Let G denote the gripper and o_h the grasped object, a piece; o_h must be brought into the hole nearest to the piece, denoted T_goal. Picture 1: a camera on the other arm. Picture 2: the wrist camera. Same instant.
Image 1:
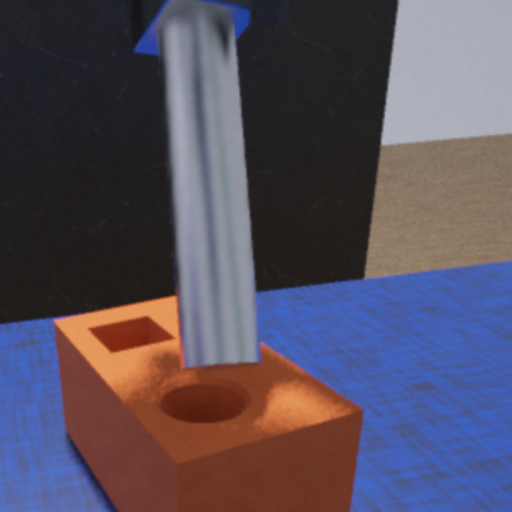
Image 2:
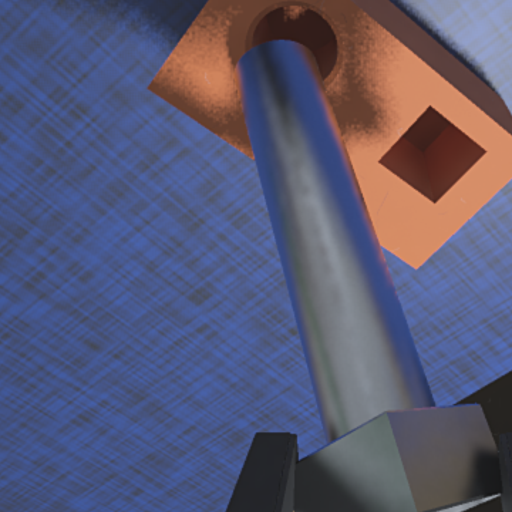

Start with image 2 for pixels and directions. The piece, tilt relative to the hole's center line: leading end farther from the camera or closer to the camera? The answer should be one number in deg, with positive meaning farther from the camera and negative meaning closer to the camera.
-22

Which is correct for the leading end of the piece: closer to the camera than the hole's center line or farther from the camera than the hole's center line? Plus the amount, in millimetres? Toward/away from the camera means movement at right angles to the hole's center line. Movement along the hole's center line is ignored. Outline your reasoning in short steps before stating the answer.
Image 2: leading end at [276, 71], hole at [294, 50]
Image 1: leading end at [220, 366], hole at [202, 398]
Let g be the gap along the axis, d the offset away from image 2's camera, and s the offset to the right in image 2
s ≈ -3.3 mm
In image 2 it looks 6.6 mm out along the axis: 0.31 g + 0.95 d + 0.03 s = 6.6
In image 1 it looks 8.7 mm out along the axis: 0.87 g + 0.38 d + 0.32 s = 8.7
Solving: g = 9.5 mm, d = 4.0 mm
=> 4.0 mm farther
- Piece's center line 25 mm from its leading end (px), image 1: [214, 277]
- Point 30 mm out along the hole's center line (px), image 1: [202, 297]
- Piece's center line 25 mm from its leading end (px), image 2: [298, 145]
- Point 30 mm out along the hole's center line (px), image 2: [285, 89]
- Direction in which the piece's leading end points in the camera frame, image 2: [-0.31, -0.81, 0.49]
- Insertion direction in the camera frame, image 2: [-0.07, -0.51, 0.86]
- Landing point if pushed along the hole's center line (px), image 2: [279, 60]
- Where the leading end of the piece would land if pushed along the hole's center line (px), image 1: [220, 396]

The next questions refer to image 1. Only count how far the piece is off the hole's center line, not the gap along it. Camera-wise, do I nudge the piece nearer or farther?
nearer

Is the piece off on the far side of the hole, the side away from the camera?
Yes
